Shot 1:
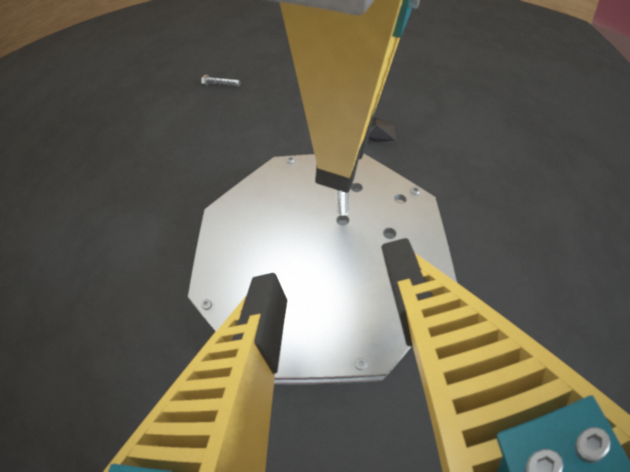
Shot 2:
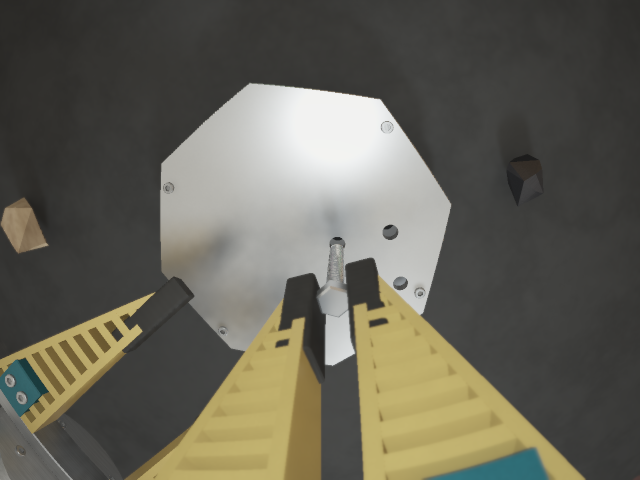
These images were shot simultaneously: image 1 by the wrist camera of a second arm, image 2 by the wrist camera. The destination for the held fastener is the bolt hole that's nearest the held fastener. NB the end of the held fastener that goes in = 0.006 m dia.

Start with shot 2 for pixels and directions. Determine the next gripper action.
It's lined up and straight, so slide it straight in.
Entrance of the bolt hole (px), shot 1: (342, 220)
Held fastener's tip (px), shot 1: (342, 210)
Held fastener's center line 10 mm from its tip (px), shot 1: (342, 197)
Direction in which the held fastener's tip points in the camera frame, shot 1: [0.06, 0.56, 0.83]
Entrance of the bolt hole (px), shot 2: (337, 244)
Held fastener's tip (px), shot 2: (337, 250)
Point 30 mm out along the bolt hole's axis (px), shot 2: (335, 274)
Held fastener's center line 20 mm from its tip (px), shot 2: (336, 271)
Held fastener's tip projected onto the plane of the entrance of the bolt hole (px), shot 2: (337, 244)
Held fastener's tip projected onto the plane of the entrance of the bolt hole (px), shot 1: (342, 220)
